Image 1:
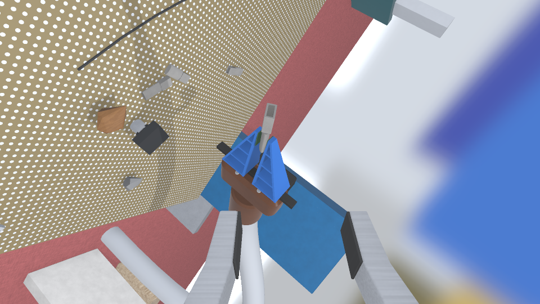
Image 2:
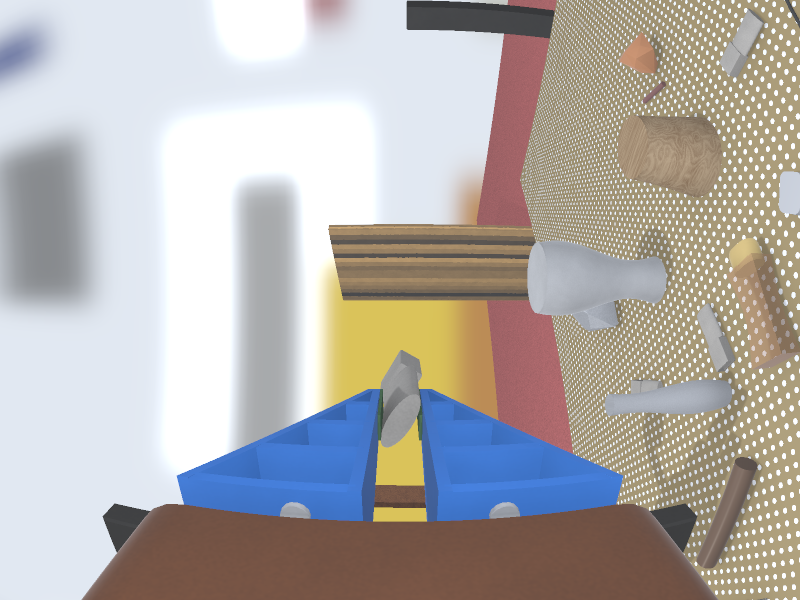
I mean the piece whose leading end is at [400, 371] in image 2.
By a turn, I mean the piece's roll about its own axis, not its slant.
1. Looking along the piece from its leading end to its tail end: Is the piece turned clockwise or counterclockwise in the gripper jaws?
Counterclockwise
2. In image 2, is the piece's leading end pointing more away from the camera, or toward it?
Away
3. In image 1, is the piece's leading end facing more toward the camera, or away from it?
Toward
